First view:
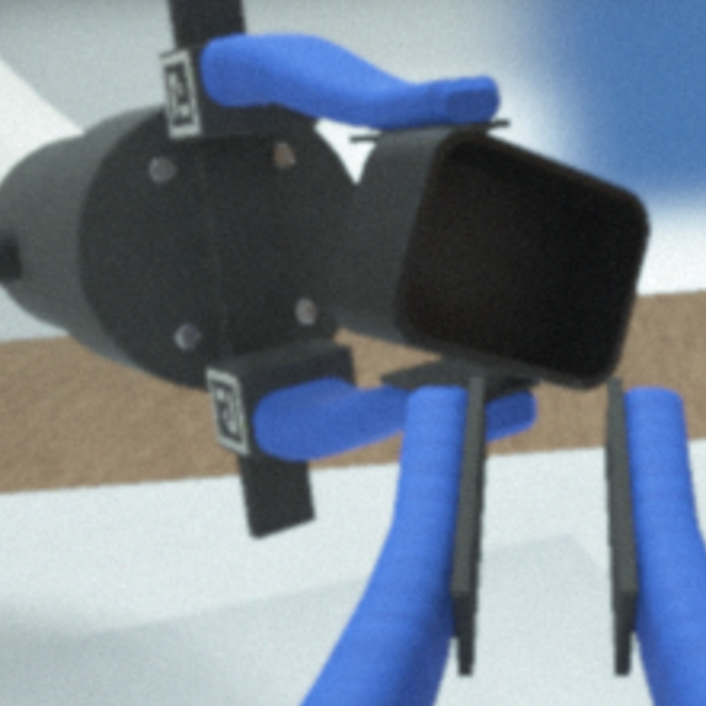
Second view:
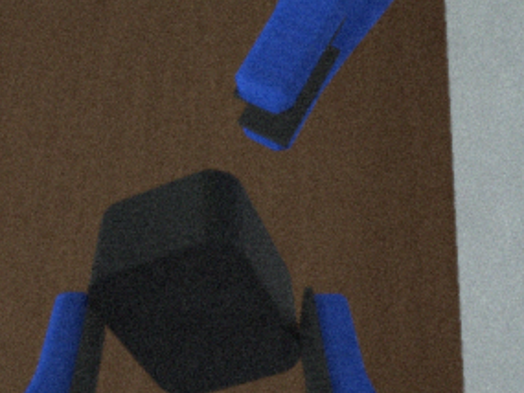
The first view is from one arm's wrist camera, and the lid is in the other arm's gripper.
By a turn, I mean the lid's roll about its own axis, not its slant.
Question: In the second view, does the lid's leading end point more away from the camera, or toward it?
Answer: Away

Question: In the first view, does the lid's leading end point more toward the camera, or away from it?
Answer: Toward

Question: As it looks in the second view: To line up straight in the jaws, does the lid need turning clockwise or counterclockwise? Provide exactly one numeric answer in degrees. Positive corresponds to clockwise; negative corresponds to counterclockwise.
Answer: 25
